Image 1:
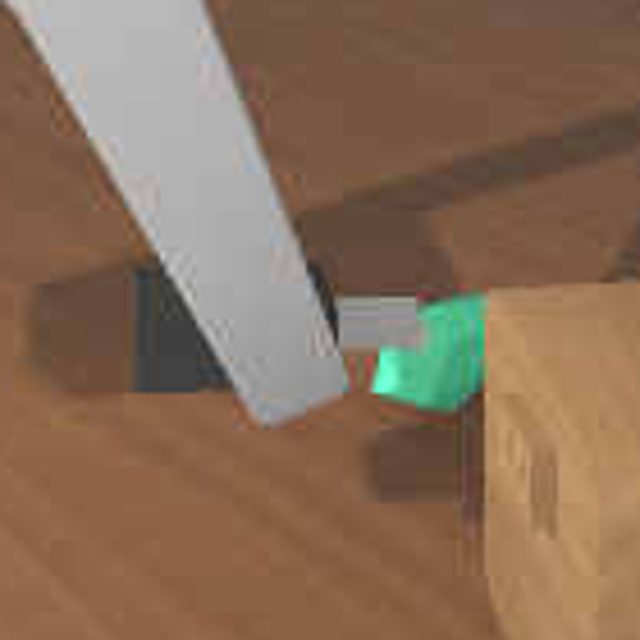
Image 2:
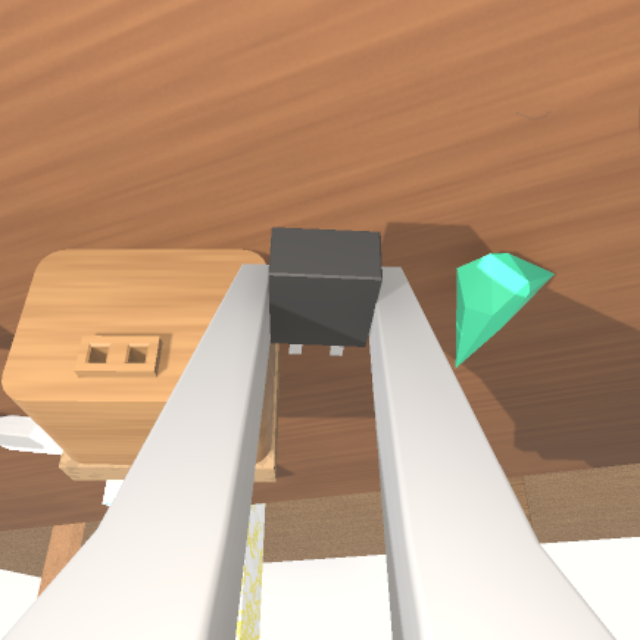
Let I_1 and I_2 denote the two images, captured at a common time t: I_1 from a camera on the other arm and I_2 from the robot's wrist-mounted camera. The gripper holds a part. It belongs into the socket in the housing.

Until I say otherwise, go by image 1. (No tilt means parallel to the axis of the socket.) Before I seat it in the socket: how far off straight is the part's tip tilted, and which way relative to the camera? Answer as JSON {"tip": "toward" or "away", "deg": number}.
{"tip": "toward", "deg": 2}
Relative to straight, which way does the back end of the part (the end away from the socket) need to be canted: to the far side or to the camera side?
Camera side
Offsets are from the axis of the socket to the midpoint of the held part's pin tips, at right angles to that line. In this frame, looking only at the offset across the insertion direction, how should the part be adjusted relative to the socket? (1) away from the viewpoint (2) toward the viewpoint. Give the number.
2
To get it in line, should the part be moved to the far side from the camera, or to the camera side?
To the camera side, 37 mm.
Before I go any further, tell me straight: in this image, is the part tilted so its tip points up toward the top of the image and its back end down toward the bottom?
No
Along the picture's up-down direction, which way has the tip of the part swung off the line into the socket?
Downward
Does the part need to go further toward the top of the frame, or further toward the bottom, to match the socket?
Further toward the bottom
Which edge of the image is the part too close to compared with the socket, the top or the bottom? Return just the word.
top
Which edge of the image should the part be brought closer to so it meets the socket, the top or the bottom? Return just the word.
bottom
